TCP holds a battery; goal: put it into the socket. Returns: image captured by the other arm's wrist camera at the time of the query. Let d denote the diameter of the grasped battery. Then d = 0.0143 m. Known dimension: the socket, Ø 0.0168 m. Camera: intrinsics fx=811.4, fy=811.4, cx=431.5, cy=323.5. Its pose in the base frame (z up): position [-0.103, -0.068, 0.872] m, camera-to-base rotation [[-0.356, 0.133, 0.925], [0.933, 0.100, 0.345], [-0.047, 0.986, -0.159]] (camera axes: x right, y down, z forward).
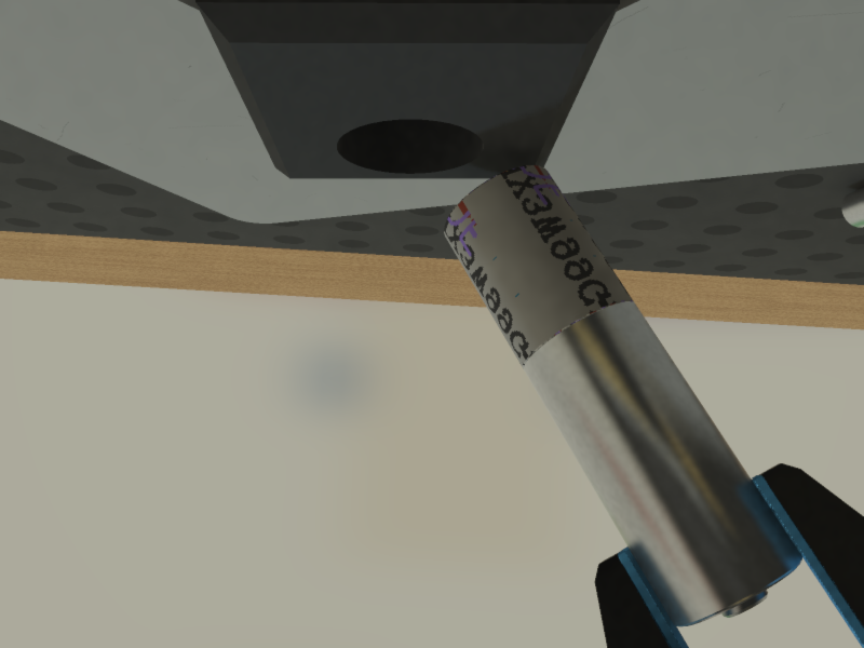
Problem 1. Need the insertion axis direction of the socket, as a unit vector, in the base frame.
[0.02, -0.06, -1.00]

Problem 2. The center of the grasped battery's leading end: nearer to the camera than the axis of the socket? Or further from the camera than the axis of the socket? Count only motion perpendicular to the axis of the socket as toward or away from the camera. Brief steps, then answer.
Tip at (495, 203), socket at (410, 148)
Gap along the axis ≈ 5.0 mm
Pushed straight in, it lands at (494, 162)
Its miss has a component of 15.6 px further from the camera
Scale that way ≈ 3.06 px/mm
Offset = 15.6 / 3.06 = 5.1 mm
=> Further

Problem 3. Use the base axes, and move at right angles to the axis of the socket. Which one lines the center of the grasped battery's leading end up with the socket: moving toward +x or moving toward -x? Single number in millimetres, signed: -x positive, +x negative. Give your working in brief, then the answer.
Move to the right ≈ -9.8 mm, along [-0.38, 0.92, -0.06]
Move further from the camera ≈ -5.1 mm, along [0.92, 0.39, -0.01]
x: -9.8 × -0.38 + -5.1 × 0.92 = -1.0 mm
=> 1.0

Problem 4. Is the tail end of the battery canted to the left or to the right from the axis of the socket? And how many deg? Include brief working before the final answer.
Tip at (495, 203)
50 mm back along its center line: (739, 594)
If it were straight, that would be at (505, 642)
The difference has a component of 220.0 px to the right
At about 9.62 px/mm, that's 220.0 / 9.62 = 22.9 mm
Its tail end leans asin(22.9 / 50) = 27° that way, so its tip points to the left
=> 27 degrees right

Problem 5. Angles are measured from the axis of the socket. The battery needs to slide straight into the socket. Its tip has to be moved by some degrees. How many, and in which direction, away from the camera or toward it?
11 degrees, toward the camera.

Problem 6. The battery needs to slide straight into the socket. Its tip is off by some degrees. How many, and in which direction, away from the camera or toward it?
11 degrees, away from the camera.
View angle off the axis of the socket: 69 degrees
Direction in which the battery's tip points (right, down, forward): [-0.46, -0.83, 0.32]
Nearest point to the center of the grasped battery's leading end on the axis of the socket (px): (410, 191)
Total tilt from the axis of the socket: 29 degrees
